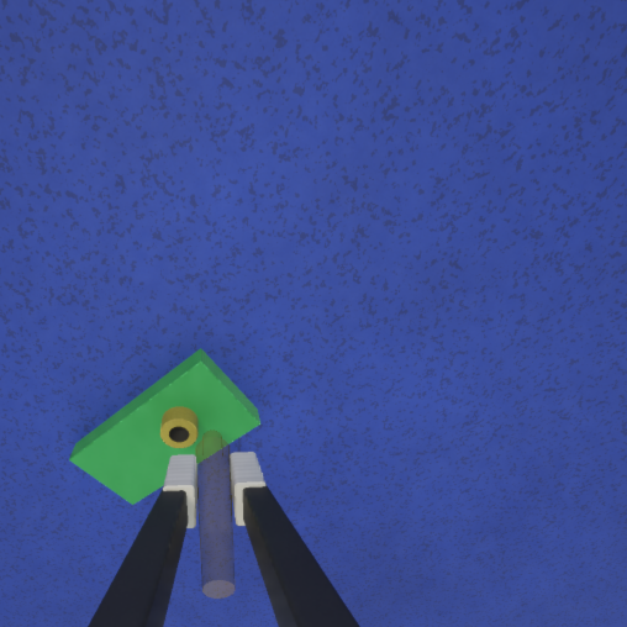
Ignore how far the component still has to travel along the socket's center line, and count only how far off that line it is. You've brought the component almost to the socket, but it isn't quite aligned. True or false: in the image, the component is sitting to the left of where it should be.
False

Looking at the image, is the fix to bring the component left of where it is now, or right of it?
The fix is to bring it left.

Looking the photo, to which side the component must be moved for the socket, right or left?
Left

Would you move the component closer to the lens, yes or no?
Yes

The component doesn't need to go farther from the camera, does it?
No, it doesn't.

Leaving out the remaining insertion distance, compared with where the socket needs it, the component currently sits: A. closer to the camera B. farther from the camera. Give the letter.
B
